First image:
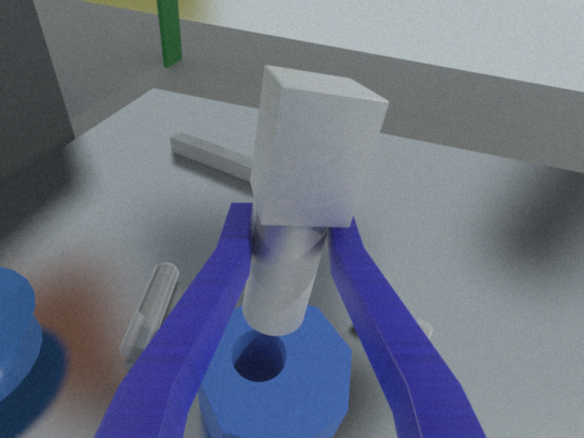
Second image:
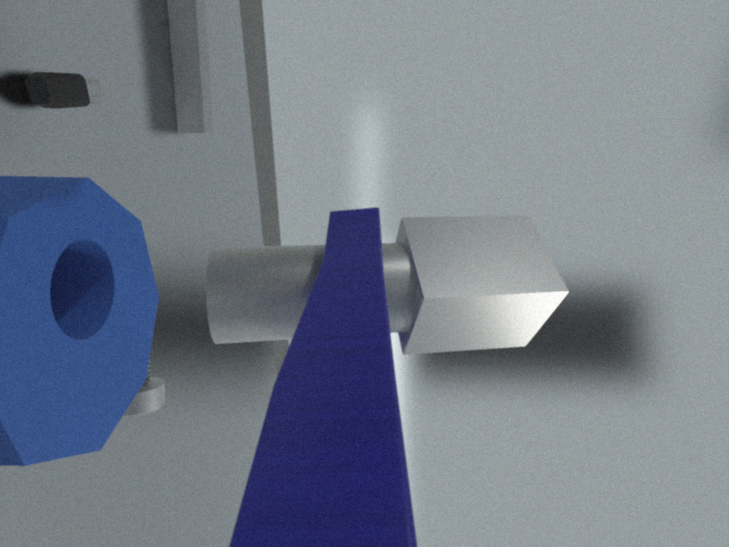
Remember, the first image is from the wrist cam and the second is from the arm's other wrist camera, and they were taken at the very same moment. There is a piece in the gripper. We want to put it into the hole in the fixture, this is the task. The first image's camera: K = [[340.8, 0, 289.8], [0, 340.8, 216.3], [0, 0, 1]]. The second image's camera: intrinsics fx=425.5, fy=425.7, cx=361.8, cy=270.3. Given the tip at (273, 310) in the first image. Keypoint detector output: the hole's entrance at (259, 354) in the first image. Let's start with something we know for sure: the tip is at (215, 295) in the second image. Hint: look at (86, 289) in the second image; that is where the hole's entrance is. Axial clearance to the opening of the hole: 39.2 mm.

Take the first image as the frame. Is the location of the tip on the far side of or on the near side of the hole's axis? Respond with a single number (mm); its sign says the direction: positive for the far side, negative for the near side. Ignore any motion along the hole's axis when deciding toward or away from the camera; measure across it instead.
3

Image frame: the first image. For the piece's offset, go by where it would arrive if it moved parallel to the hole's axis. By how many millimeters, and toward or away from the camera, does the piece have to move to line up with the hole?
3 mm toward the camera.

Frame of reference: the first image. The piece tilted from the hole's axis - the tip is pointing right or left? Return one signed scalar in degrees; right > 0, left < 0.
-2

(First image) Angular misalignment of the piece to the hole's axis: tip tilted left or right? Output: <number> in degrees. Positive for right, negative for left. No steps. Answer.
-2

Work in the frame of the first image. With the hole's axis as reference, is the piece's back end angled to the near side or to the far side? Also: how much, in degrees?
9° to the far side

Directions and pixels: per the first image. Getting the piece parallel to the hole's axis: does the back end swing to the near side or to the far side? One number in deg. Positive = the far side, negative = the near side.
-9

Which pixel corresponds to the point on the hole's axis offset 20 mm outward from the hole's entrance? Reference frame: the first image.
(261, 335)

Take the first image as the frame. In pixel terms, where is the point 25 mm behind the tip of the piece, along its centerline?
(281, 273)

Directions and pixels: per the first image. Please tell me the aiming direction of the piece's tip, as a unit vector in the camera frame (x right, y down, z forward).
[-0.17, 0.84, 0.51]

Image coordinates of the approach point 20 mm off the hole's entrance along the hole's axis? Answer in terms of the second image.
(149, 290)

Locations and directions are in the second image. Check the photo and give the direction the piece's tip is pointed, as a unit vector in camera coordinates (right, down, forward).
[-0.99, 0.04, -0.16]

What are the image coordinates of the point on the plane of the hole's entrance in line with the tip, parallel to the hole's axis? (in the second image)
(95, 293)

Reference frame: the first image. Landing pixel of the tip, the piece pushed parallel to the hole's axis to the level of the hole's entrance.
(267, 350)
